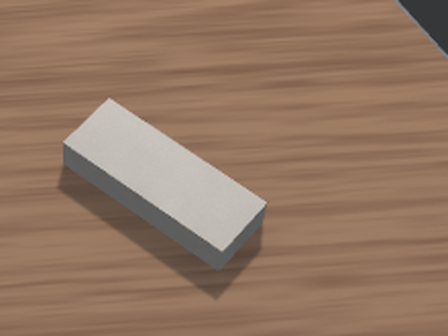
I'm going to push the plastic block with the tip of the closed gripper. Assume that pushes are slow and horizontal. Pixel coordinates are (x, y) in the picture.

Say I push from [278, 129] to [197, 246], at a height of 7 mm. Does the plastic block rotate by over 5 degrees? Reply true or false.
true
